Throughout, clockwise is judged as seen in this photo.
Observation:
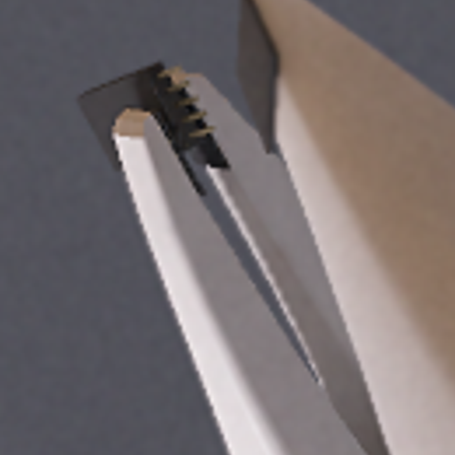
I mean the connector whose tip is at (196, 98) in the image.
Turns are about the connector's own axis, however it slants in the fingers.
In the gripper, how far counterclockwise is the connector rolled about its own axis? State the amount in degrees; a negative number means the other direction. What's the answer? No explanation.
-13
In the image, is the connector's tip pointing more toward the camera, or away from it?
Toward
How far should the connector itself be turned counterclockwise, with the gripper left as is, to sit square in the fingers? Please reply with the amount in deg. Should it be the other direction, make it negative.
13
